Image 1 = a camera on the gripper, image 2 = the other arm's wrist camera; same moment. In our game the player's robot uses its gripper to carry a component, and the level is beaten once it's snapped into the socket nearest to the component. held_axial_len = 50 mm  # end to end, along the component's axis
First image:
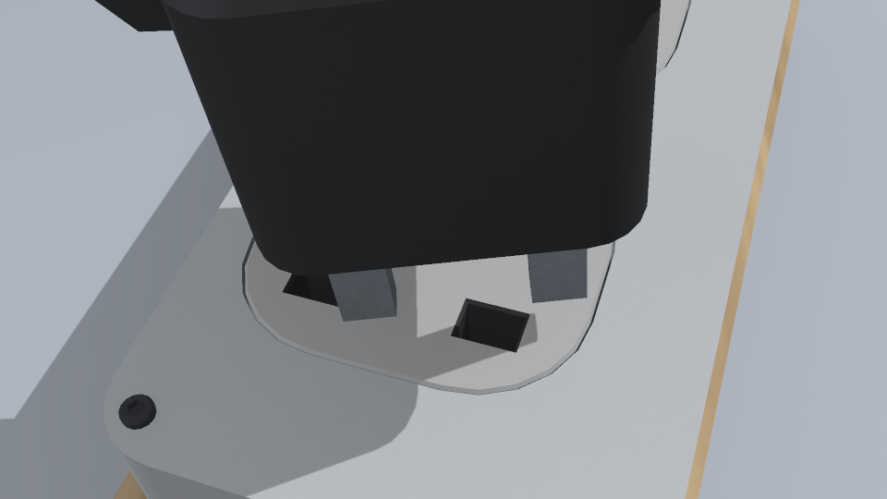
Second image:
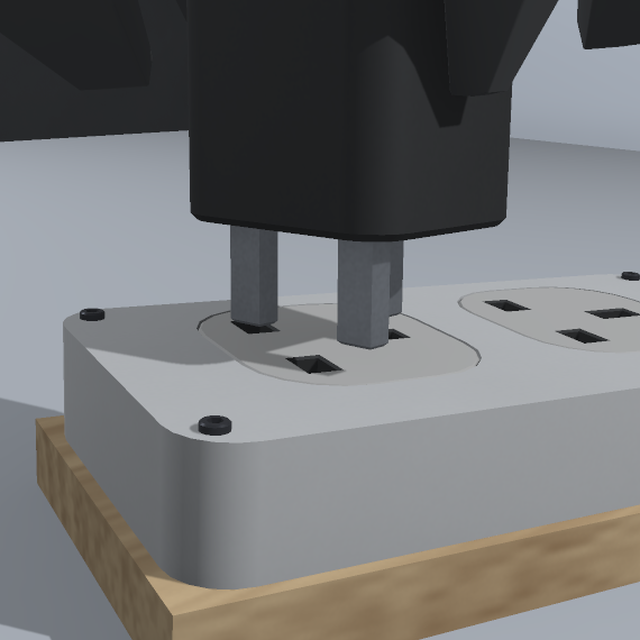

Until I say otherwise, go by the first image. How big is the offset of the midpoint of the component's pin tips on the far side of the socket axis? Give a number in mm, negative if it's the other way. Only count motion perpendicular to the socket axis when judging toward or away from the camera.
-2.1

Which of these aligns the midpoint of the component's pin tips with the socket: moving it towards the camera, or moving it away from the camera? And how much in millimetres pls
away, 2.1 mm

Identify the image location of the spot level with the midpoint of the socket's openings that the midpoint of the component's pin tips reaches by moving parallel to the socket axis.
(460, 255)

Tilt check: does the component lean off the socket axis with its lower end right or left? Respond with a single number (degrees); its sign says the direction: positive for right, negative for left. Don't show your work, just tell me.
4

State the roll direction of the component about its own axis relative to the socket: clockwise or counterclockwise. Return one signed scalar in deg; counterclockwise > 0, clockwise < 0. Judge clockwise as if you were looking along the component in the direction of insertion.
21

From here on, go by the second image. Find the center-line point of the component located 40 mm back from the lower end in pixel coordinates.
(350, 62)

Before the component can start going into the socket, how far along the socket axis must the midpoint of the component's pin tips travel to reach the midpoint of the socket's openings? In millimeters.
3.7 mm

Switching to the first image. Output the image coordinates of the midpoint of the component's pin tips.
(459, 236)

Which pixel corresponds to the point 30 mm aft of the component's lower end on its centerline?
(430, 44)

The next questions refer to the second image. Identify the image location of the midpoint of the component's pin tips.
(347, 323)

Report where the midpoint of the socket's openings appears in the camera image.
(336, 339)

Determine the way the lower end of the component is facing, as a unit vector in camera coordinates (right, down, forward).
[-0.02, 0.98, 0.21]

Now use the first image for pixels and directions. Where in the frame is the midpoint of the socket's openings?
(430, 245)

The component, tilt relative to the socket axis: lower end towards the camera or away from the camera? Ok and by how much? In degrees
towards, 1°

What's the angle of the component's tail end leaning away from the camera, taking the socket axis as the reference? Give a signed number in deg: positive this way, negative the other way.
1

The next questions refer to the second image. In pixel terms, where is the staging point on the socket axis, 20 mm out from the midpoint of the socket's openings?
(343, 216)

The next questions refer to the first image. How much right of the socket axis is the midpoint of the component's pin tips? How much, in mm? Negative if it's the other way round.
3.8

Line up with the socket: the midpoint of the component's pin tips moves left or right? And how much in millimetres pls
left, 3.8 mm

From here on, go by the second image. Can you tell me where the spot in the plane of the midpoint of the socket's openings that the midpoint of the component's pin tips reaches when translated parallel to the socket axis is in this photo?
(345, 346)

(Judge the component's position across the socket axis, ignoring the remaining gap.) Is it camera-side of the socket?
Yes.

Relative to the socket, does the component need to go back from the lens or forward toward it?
Back from the lens, 4.0 mm.
